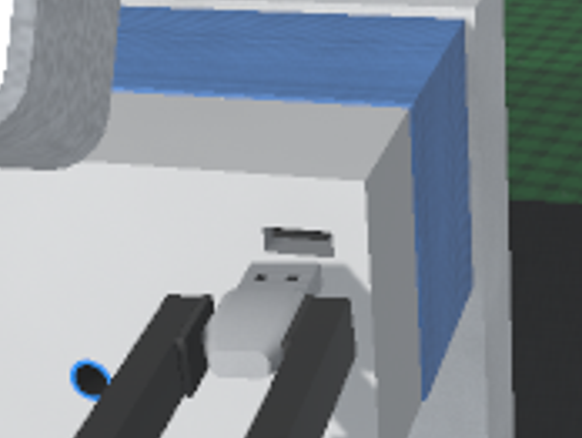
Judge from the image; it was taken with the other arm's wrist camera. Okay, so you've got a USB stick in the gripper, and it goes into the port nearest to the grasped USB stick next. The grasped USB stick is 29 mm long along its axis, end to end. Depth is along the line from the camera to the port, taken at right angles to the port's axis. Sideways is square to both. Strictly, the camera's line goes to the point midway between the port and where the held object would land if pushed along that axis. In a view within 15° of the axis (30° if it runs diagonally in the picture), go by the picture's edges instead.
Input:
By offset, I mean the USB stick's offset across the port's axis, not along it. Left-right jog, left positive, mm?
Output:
1.2 mm
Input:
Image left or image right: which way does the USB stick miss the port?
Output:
Image right
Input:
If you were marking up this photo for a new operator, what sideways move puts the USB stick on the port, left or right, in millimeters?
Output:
Left, 1.2 mm
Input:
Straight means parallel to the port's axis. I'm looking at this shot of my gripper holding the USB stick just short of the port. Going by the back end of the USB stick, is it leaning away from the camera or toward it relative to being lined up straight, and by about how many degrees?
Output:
Toward the camera, 2°
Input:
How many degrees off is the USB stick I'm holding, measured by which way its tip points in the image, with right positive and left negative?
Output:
-2°
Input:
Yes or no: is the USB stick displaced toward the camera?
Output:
No
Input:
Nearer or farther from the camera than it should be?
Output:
farther
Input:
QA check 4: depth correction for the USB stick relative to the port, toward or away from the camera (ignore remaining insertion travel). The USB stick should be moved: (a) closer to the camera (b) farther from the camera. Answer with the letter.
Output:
a
